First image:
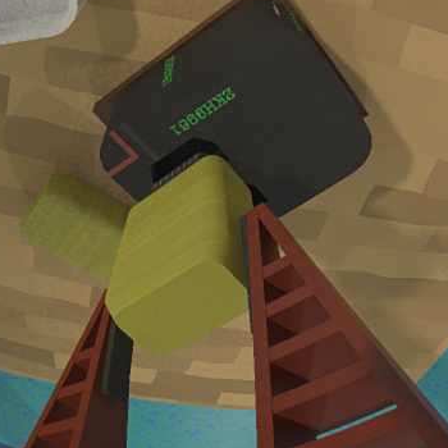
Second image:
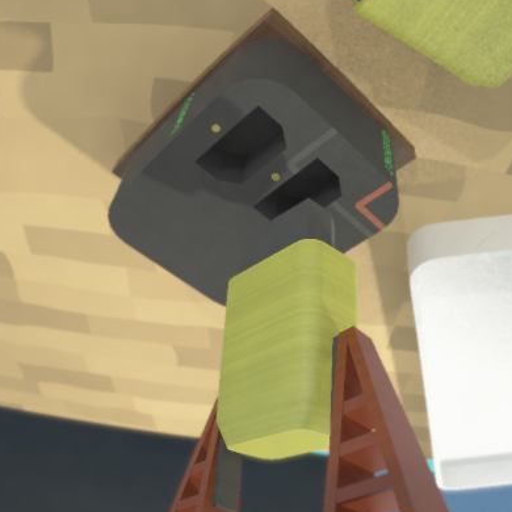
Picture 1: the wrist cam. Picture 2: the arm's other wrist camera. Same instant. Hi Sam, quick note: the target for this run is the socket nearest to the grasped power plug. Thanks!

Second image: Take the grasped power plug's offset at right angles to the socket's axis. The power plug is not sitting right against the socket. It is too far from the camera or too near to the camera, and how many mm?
Too far from the camera, by 2 mm.

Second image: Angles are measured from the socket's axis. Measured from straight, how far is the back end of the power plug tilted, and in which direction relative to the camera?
11°, away from the camera

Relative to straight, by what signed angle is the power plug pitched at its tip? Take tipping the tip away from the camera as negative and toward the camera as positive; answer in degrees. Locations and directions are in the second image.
+11°

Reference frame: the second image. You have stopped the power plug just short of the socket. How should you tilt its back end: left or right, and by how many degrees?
Left, 3°

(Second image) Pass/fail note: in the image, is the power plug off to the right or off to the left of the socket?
Off to the left
